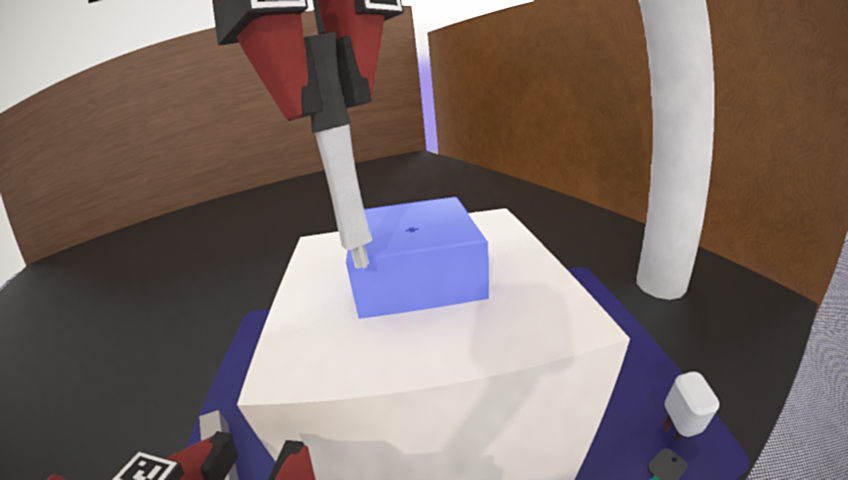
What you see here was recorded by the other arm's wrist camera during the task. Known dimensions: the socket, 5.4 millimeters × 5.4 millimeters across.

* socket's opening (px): (411, 229)
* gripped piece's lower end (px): (362, 265)
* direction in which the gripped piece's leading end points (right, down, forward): [0.13, 0.89, 0.44]
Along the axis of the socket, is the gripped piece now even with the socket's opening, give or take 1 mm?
yes
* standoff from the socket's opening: 0 mm
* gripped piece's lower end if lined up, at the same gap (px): (411, 229)
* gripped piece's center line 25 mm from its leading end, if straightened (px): (349, 198)
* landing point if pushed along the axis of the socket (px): (362, 266)
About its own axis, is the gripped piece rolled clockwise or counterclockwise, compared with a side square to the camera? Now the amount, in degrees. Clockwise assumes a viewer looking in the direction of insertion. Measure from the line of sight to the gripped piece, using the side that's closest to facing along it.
Unclear from this view: probably between 3 degrees counterclockwise and 38 degrees counterclockwise. A closer look or another angle would help.
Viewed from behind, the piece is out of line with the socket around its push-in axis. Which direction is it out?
Counterclockwise
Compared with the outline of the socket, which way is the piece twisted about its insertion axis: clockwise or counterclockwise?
It's twisted counterclockwise.
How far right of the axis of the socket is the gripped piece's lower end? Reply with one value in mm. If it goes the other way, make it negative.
-21
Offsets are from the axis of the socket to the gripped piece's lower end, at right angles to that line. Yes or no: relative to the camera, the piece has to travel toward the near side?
No
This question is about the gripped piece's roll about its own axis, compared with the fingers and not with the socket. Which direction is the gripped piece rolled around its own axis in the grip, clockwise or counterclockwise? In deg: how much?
Hard to tell from this view: probably between 42 degrees clockwise and 7 degrees clockwise. A closer look or another angle would help.
